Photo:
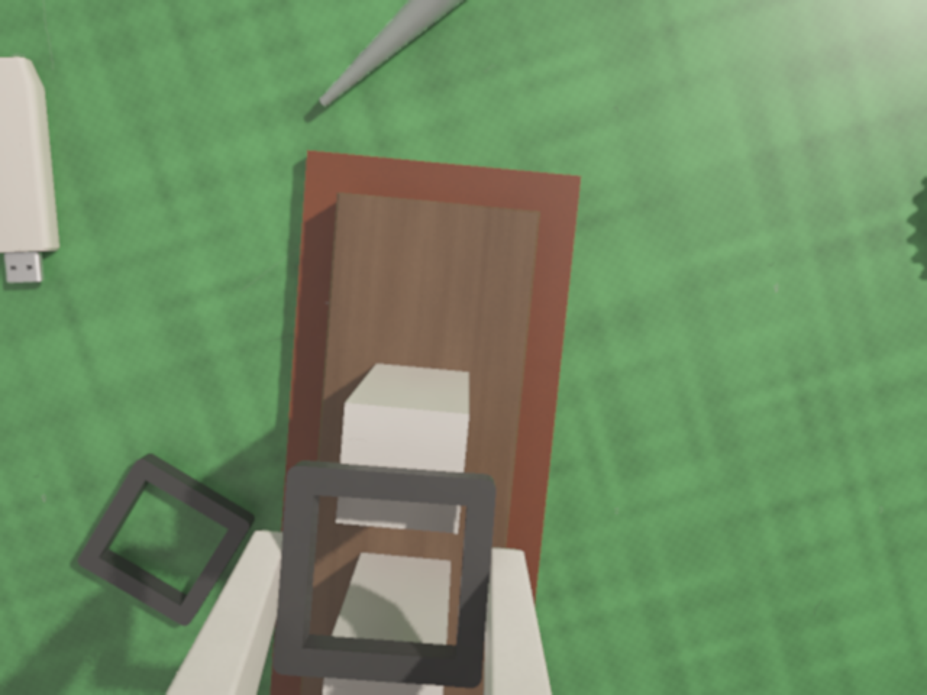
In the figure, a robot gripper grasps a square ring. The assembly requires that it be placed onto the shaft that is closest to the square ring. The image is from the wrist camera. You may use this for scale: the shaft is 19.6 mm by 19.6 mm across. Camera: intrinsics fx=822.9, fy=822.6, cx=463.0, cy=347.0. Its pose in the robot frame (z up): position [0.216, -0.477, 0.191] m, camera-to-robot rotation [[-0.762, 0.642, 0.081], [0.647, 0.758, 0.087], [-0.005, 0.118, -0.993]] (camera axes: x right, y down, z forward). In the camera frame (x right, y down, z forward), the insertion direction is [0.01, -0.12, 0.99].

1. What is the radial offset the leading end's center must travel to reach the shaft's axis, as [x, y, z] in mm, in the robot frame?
[-9.6, -8.9, 0.0]

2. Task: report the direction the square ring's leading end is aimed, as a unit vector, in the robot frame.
[0.08, 0.08, -0.99]

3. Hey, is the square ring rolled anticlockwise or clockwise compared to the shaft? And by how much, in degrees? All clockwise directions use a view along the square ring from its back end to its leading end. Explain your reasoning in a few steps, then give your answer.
Across its leading end, its midline runs from (288, 559) to (487, 573)
Matched to the shaft, that would run from (288, 557) to (487, 575)
So it's rolled about 1° anticlockwise
=> 1 deg anticlockwise

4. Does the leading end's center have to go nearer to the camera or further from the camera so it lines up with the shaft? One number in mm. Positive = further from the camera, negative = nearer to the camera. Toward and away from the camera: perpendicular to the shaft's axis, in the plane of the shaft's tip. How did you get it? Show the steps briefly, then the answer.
Leading end at (388, 566), shaft at (401, 468)
Gap along the axis ≈ 8.1 mm
Pushed straight on, it lands at (392, 547)
Its miss has a component of 78.0 px further from the camera
Scale that way ≈ 6.05 px/mm
Offset = 78.0 / 6.05 = 12.9 mm
=> -12.9

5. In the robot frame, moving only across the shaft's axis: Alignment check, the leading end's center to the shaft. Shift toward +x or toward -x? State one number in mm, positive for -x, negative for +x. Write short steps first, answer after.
Move to the right ≈ -1.9 mm, along [-0.56, 0.83, 0.00]
Move further from the camera ≈ -12.9 mm, along [0.83, 0.56, 0.00]
x: -1.9 × -0.56 + -12.9 × 0.83 = -9.6 mm
=> +9.6

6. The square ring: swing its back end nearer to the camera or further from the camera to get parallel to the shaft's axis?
Further

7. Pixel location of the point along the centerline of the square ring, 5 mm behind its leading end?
(385, 575)

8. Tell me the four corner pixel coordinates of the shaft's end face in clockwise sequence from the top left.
(345, 402), (468, 414), (457, 533), (336, 522)

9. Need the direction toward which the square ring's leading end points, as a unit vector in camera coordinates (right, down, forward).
[0.00, 0.00, 1.00]

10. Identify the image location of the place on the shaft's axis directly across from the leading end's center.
(397, 483)
